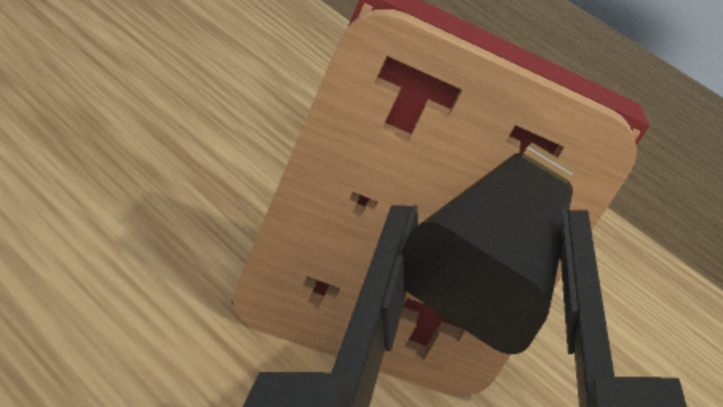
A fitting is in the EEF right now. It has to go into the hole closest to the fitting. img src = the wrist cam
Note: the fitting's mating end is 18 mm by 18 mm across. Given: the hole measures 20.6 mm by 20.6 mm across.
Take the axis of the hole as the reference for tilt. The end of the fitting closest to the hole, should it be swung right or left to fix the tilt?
It should be swung left.
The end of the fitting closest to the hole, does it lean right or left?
It leans right.
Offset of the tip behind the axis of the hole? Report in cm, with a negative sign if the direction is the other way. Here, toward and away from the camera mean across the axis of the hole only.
0.29
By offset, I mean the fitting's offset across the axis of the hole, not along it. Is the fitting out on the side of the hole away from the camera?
Yes
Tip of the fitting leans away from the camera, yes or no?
Yes
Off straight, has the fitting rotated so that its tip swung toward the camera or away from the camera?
Away from the camera
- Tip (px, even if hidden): (542, 173)
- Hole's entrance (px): (527, 157)
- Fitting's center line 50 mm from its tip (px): (498, 244)
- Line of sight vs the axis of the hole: 30 deg
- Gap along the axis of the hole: 0.71 cm
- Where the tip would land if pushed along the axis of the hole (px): (542, 163)
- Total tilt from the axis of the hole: 18 deg
